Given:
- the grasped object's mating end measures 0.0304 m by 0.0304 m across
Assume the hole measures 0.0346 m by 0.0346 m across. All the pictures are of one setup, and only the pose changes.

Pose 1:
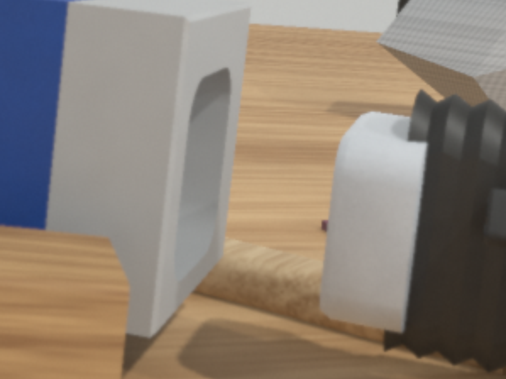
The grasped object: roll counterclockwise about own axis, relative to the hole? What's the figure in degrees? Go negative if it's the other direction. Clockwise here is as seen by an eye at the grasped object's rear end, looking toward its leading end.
4.0
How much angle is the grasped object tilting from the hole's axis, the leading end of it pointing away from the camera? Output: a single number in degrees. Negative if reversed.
3.0
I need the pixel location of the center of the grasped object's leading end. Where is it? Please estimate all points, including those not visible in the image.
(342, 209)
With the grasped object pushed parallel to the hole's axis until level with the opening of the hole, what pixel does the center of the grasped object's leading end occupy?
(197, 186)

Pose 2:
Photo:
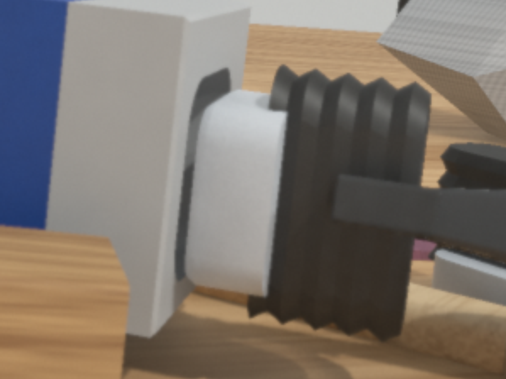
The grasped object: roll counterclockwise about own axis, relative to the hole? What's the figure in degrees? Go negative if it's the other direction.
1.2
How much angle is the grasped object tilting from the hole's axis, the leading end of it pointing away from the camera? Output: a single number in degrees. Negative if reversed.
0.2
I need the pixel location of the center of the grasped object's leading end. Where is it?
(210, 182)
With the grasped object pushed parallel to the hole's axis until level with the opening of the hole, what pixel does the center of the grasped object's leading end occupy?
(200, 180)

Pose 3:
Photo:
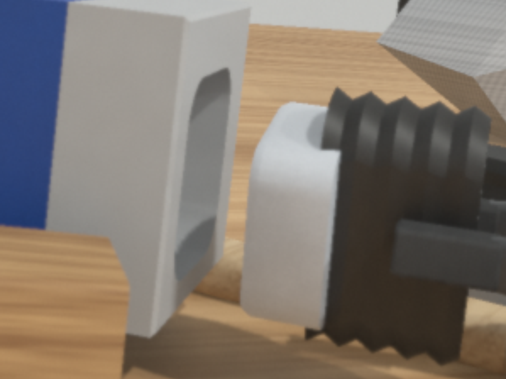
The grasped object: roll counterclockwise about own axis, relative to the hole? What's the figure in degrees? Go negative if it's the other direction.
12.9
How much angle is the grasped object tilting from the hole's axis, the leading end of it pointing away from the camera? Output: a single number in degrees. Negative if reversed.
1.0
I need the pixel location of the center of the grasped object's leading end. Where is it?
(263, 205)
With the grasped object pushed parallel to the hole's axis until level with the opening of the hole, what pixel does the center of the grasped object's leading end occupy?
(196, 194)

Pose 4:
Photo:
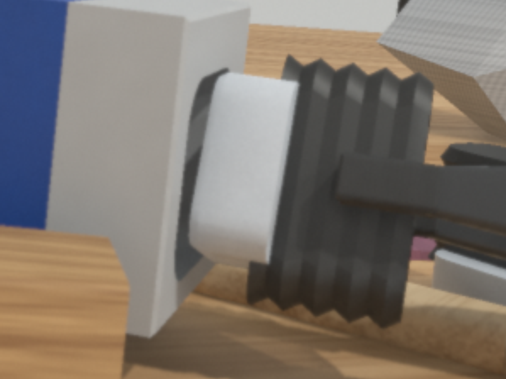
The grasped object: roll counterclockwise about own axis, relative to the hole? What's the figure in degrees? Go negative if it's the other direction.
-19.7
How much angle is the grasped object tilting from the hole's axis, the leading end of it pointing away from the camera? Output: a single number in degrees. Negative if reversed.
-0.8
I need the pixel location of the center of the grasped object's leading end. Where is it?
(214, 169)
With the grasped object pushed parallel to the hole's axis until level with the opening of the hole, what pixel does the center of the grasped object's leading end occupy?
(205, 167)

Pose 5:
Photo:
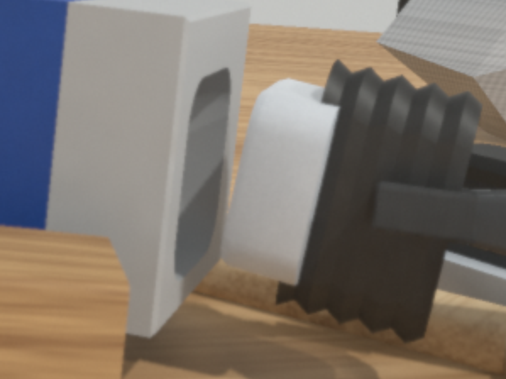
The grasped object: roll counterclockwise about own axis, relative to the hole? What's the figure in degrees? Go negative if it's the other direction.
0.8
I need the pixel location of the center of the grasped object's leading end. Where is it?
(251, 166)
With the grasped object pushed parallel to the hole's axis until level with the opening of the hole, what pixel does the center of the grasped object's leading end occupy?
(207, 159)

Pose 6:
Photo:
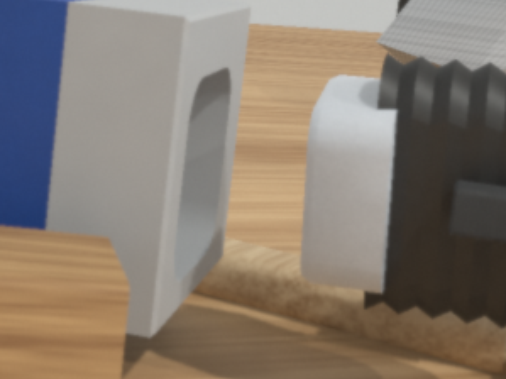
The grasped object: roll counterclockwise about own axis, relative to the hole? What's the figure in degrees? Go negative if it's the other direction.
8.9
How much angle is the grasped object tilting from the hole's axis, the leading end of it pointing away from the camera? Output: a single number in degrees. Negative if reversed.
0.8
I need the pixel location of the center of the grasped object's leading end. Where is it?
(317, 175)
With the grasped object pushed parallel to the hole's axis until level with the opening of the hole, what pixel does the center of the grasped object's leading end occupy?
(205, 157)

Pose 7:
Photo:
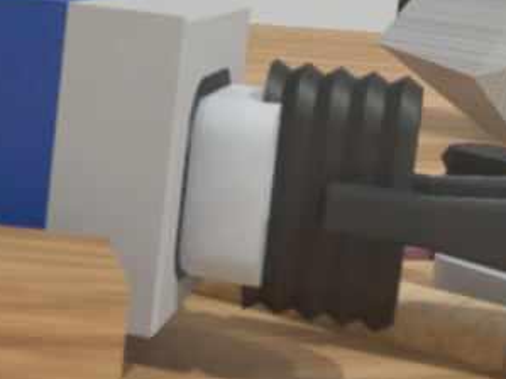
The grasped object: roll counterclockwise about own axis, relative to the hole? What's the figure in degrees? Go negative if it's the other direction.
0.0
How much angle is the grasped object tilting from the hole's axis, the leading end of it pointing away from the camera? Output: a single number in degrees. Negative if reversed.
0.0
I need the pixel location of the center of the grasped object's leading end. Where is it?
(204, 174)
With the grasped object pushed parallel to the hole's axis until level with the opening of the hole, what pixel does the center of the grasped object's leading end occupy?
(203, 174)

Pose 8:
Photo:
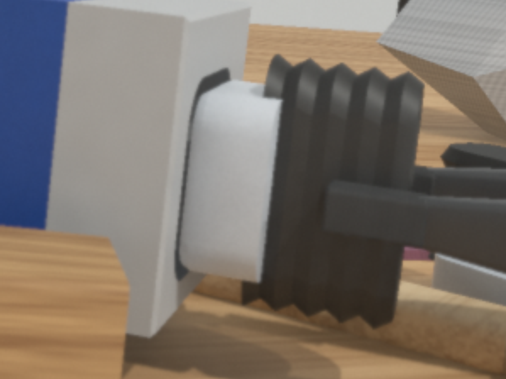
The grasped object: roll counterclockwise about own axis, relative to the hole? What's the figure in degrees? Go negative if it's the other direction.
0.0
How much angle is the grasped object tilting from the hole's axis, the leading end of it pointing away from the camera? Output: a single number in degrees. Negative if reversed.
0.0
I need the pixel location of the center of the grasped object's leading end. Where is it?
(205, 170)
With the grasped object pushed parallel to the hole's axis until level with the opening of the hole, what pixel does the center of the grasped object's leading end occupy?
(204, 170)
